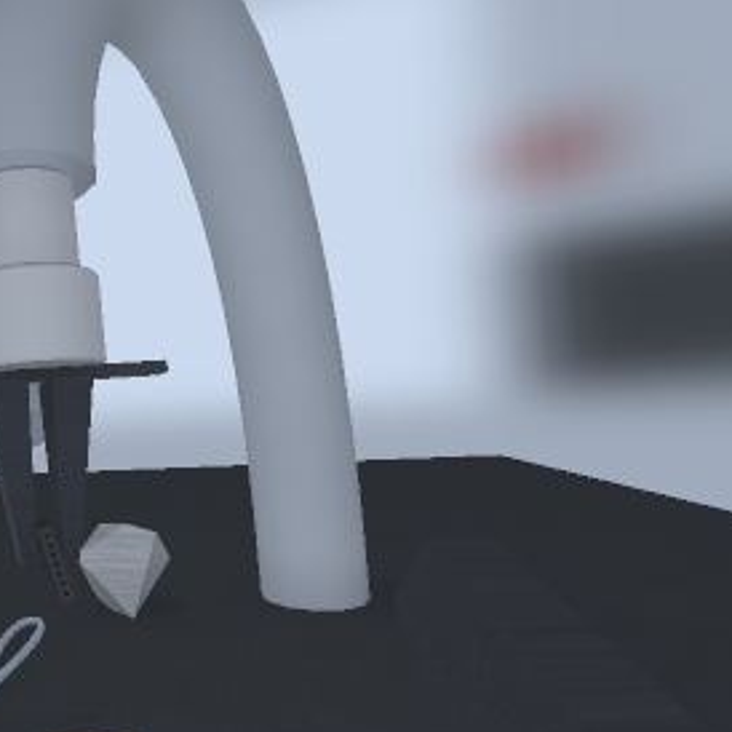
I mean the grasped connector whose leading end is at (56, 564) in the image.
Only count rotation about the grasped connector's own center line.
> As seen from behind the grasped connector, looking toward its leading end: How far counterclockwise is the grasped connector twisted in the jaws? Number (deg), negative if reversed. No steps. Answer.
-14

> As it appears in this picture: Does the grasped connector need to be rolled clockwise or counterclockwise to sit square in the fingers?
Clockwise
